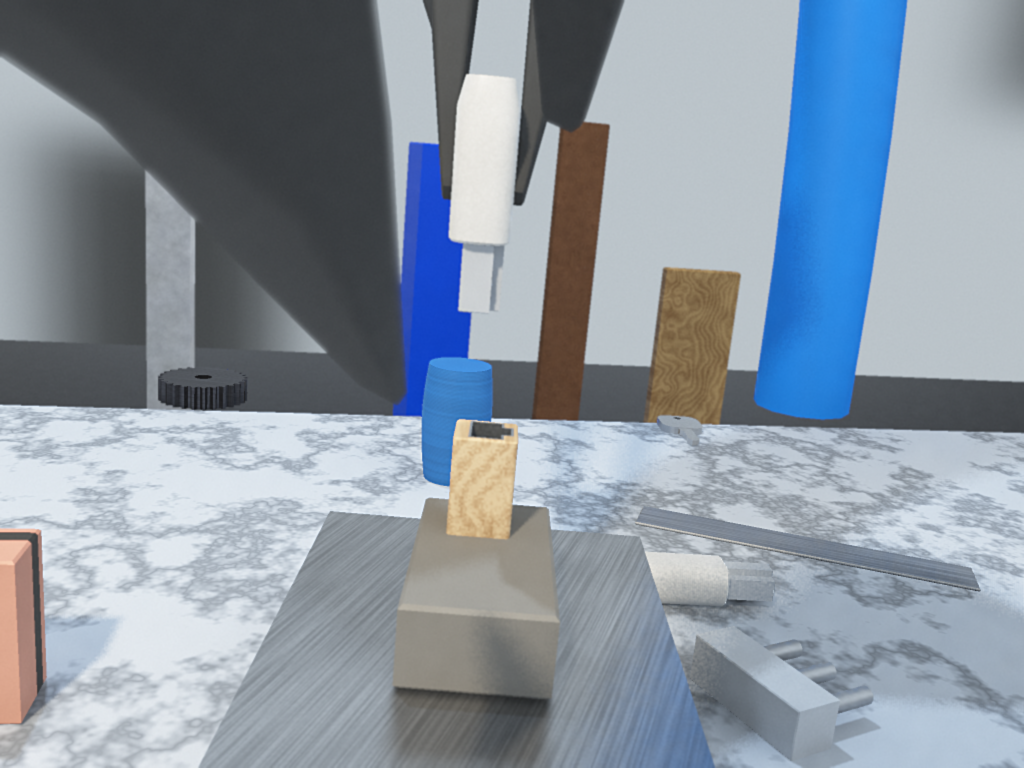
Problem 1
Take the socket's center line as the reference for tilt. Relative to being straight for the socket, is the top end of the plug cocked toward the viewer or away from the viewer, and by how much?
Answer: Toward the viewer, 2.0°

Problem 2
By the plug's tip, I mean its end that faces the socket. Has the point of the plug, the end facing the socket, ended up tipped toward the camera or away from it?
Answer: Away from it

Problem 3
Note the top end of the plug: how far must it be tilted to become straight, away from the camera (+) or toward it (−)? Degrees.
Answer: 2.0°

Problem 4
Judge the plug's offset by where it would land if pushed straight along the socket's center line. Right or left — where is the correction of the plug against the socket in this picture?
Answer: Right

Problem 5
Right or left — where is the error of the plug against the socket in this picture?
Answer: Left

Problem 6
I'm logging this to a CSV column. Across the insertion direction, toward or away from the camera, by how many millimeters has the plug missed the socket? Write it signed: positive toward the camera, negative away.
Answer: 3

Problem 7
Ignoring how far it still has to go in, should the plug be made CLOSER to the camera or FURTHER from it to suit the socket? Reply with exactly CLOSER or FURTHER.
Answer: FURTHER

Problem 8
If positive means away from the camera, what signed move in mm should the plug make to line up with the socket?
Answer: +3 mm
